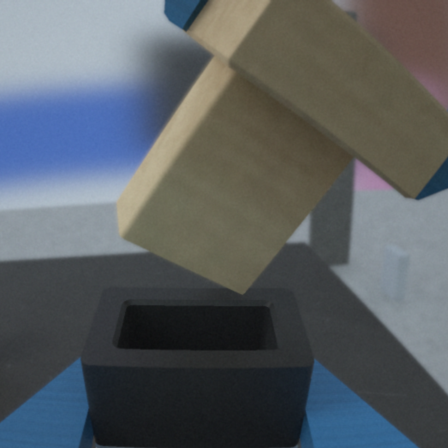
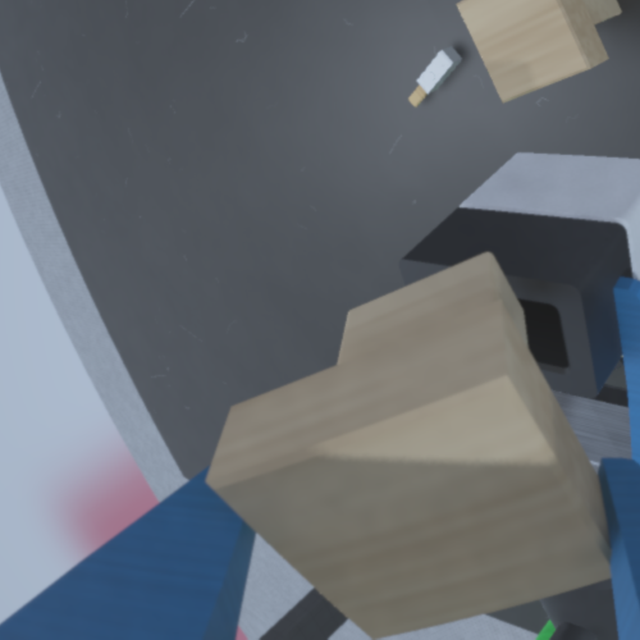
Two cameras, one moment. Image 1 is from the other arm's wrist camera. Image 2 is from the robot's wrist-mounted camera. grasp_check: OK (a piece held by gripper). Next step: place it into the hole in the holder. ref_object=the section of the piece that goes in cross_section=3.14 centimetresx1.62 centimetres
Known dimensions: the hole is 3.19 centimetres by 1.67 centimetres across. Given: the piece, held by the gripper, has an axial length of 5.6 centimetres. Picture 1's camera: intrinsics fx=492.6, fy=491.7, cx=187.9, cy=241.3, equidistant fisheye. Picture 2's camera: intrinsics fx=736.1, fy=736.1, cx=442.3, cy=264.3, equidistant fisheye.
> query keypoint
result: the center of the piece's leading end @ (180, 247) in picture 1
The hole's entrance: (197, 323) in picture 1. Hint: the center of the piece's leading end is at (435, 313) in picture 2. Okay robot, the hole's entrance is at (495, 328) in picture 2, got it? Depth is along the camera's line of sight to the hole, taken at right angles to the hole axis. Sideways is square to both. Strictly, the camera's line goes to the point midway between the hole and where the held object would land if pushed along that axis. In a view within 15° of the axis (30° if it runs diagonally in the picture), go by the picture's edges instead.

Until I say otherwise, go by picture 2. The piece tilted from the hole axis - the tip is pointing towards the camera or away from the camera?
Away
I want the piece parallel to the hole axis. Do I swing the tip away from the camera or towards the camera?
Towards
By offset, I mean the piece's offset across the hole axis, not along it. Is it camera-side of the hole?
Yes.
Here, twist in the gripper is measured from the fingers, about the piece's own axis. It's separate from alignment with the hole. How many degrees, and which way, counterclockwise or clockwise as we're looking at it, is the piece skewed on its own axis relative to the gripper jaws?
29 degrees counterclockwise
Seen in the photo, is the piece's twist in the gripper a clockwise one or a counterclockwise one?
It's a counterclockwise twist.
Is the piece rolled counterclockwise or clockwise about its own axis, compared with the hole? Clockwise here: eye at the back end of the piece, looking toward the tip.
Counterclockwise
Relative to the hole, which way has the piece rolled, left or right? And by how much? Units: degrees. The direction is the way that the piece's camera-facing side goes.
Left, 13°
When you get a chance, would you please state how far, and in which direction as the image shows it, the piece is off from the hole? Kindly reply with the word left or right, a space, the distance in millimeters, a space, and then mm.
left 11.1 mm
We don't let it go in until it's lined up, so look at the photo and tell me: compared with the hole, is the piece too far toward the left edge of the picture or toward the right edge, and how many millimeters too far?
Toward the left edge, 11.1 mm
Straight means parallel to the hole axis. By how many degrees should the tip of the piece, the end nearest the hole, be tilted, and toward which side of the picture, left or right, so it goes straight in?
23° to the right
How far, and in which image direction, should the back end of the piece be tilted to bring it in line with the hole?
23° to the left
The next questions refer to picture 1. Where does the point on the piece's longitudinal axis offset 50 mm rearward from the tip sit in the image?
(320, 56)
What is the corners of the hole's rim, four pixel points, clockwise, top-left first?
(126, 301), (269, 302), (279, 347), (115, 345)
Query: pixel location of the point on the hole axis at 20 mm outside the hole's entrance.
(198, 235)
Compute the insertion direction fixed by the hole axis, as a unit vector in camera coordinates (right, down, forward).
[0.00, 0.91, 0.42]
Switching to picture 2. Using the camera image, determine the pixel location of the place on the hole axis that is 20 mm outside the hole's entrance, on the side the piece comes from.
(443, 389)
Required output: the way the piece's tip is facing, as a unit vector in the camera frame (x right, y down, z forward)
[0.02, -0.52, 0.86]
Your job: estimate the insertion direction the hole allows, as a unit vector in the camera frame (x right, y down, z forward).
[0.55, -0.55, 0.63]
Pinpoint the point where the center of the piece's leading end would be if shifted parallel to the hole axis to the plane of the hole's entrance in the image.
(467, 279)
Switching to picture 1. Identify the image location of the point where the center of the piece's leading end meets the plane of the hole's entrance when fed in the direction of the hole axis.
(180, 294)
